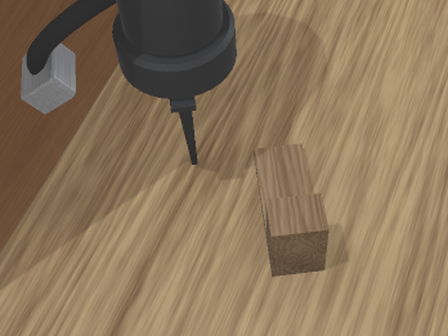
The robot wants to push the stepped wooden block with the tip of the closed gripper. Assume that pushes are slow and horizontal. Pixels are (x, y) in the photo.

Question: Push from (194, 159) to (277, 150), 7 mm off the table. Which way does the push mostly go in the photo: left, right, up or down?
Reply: right

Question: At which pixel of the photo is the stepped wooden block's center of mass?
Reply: (292, 220)

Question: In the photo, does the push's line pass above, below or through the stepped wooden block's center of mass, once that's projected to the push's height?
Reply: Above it

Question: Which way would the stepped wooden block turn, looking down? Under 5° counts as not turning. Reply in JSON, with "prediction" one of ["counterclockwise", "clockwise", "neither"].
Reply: {"prediction": "clockwise"}
